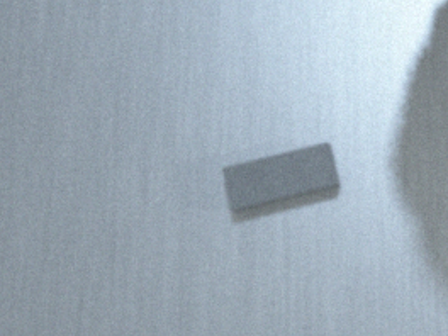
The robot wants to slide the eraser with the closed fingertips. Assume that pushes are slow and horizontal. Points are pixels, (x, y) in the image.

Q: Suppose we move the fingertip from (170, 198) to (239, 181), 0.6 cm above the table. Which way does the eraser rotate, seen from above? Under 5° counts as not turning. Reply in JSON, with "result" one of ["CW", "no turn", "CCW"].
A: {"result": "no turn"}
